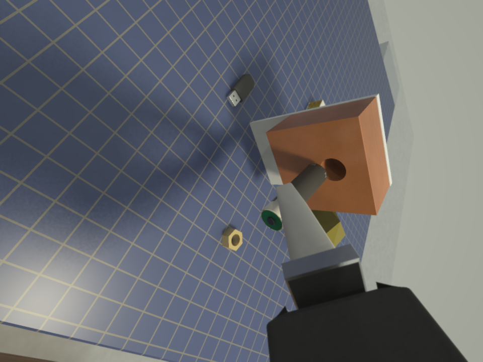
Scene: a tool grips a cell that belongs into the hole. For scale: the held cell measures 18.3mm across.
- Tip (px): x=316, y=173
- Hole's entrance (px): x=332, y=169
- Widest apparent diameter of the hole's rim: 27 px
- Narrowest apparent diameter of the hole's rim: 21 px
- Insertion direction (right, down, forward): [0.60, -0.50, 0.62]
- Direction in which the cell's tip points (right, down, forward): [0.63, -0.50, 0.59]
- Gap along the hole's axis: 2.6 mm
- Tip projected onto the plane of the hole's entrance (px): x=317, y=171

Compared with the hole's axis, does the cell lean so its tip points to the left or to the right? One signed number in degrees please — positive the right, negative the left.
2

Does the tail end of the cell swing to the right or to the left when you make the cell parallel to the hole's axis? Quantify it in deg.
2° right

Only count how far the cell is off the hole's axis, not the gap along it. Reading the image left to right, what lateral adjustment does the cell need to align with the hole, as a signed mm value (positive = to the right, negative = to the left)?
+8.5 mm

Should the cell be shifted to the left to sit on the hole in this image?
No

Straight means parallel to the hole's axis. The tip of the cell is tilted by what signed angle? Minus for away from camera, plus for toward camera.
+2°

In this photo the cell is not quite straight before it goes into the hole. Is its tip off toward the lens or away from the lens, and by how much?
Toward the lens, 2°

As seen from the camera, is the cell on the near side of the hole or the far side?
far

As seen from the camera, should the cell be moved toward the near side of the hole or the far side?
near
